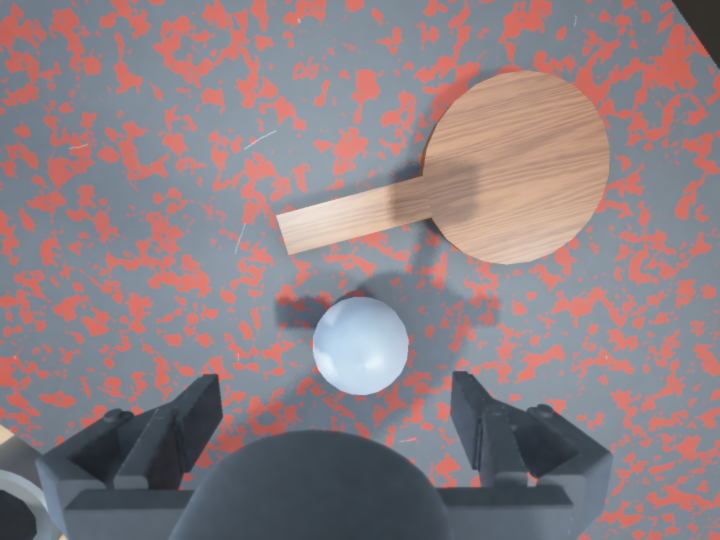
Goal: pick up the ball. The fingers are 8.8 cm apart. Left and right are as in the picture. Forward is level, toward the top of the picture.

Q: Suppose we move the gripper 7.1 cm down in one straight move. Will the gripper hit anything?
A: No

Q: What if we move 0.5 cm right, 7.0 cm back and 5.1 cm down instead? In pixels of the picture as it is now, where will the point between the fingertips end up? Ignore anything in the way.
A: [352, 451]

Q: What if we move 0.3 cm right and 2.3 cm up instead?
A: [339, 437]

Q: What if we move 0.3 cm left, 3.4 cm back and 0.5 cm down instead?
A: [330, 460]

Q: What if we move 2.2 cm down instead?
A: [339, 365]

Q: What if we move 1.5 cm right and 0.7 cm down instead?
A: [374, 384]

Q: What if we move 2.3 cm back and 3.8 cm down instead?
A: [341, 391]

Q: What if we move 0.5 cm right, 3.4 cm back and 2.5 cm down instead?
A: [350, 427]

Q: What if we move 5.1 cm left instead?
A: [203, 394]
